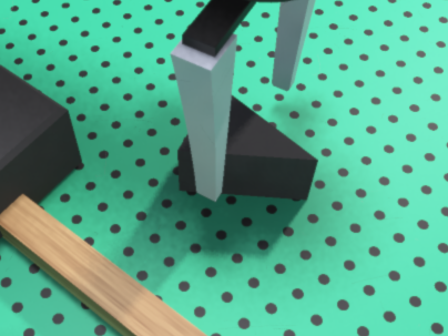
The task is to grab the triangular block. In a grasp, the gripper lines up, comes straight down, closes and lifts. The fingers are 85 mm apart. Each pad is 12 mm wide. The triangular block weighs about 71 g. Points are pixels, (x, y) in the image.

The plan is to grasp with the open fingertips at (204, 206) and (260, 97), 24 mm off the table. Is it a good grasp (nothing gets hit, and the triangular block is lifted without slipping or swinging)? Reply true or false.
true
